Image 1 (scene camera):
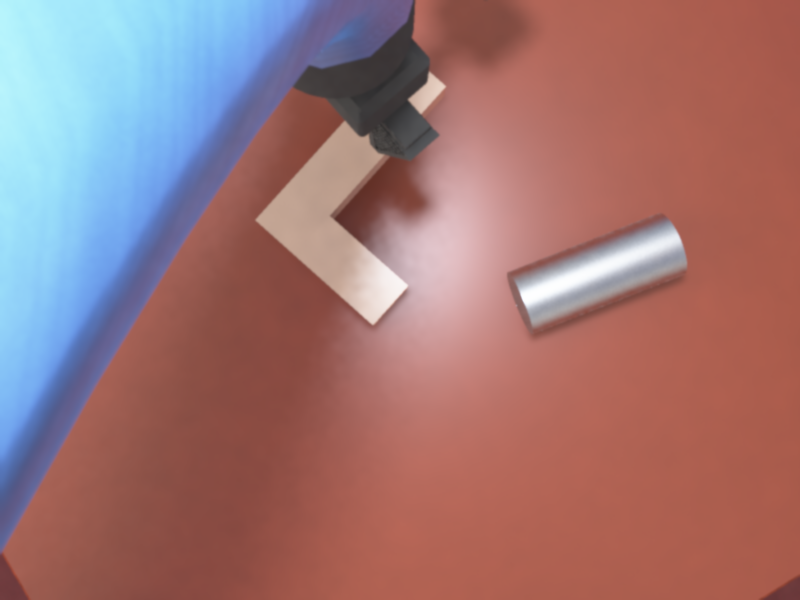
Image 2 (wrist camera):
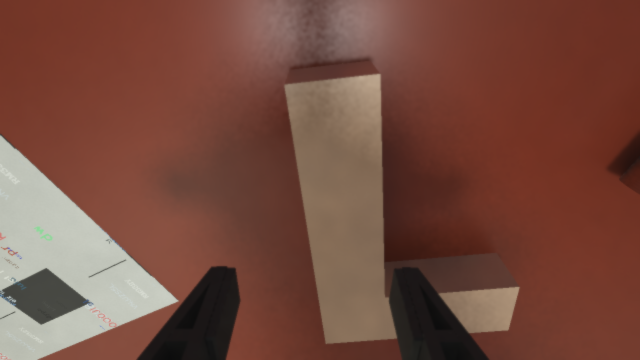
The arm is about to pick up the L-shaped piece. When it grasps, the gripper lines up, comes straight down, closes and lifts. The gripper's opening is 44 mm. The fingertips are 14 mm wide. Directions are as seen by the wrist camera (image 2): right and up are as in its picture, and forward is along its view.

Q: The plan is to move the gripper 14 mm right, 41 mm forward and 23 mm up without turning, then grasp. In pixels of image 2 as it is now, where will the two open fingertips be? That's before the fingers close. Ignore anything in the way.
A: [296, 196] and [403, 197]

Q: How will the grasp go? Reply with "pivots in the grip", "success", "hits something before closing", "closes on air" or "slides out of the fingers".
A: success
